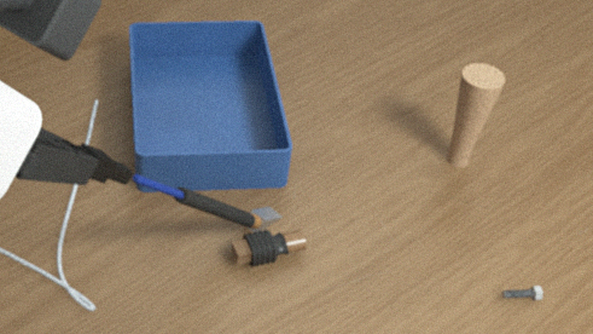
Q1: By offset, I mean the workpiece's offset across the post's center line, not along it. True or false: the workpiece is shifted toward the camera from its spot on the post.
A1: True
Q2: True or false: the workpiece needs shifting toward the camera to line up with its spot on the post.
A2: False
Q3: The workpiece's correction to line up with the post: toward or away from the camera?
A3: Away
